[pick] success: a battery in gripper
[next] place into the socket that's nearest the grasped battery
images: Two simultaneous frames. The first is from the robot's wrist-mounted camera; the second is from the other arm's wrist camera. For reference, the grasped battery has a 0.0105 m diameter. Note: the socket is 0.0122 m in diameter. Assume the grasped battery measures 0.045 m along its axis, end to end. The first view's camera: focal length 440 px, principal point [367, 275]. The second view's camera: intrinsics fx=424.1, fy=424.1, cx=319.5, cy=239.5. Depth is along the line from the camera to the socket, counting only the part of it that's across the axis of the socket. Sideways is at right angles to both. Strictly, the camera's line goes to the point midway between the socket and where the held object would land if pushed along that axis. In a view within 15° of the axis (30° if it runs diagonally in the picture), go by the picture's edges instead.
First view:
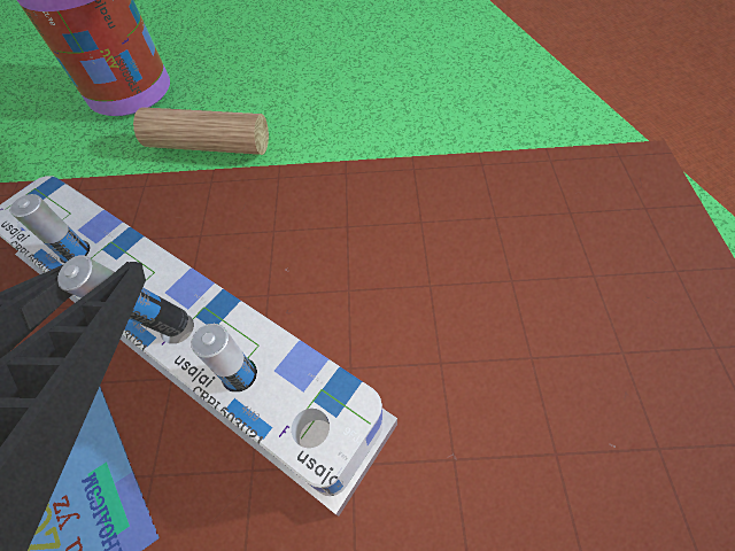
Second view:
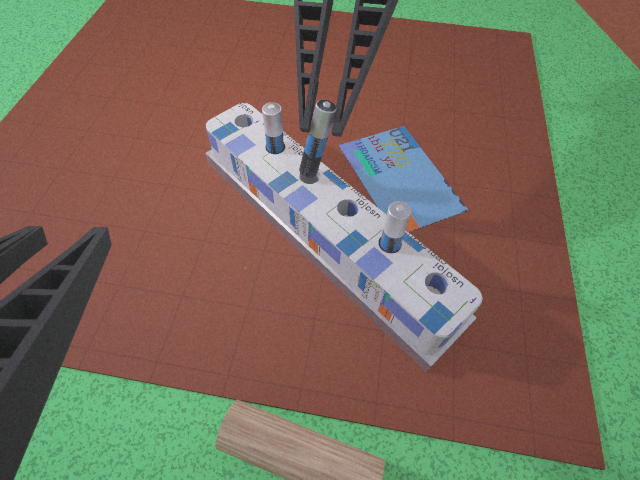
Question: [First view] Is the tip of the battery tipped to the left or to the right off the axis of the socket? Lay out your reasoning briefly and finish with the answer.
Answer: Tip at [175, 322]
30 mm back along its center line: [112, 291]
If it were straight, that would be at [133, 278]
The difference has a component of 24.7 px to the left
At about 3.7 px/mm, that's 24.7 / 3.7 = 6.7 mm
Its upper end leans asin(6.7 / 30) = 13° that way, so its tip points to the right
So: Right

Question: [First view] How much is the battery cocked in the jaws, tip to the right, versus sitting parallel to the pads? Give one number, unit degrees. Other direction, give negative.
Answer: 14

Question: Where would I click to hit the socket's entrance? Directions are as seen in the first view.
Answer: [177, 328]

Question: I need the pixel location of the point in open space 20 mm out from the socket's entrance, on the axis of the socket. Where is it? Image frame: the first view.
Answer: [151, 301]

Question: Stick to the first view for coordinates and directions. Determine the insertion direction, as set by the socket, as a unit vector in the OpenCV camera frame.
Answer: [0.04, 0.53, 0.85]

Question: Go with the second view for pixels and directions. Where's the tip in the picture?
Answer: [308, 171]

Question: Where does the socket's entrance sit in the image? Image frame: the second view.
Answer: [309, 176]

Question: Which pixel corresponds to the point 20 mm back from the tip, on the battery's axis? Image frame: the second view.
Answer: [315, 144]

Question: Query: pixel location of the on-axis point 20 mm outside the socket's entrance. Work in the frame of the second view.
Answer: [309, 150]

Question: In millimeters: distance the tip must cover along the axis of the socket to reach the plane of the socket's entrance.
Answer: 3.9 mm

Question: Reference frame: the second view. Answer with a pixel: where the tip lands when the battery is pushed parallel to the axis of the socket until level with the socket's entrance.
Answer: [308, 176]

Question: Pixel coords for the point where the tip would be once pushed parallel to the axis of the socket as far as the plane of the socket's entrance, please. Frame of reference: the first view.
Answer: [179, 327]
